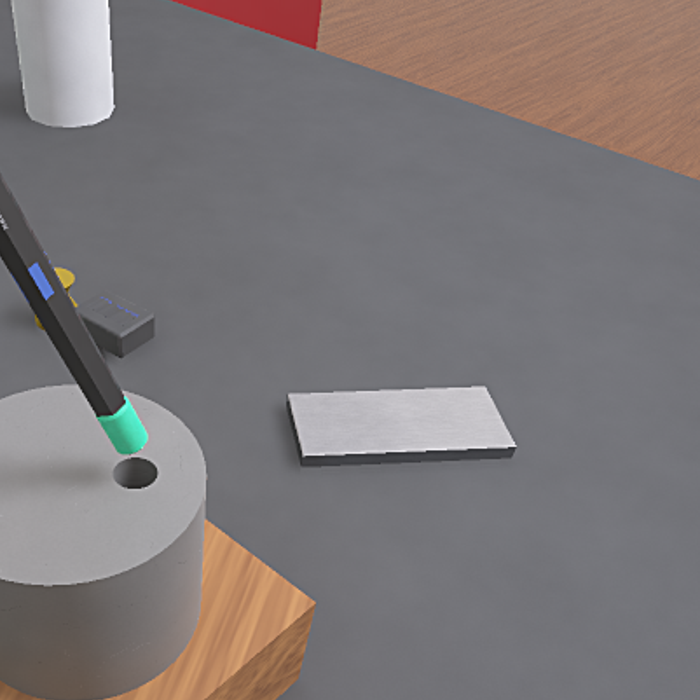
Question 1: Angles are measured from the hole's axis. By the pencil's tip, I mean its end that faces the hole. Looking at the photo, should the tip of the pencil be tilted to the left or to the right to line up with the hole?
To the left.

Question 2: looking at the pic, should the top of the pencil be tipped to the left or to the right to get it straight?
right

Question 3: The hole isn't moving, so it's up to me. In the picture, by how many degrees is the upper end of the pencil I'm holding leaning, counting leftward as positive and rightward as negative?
21°
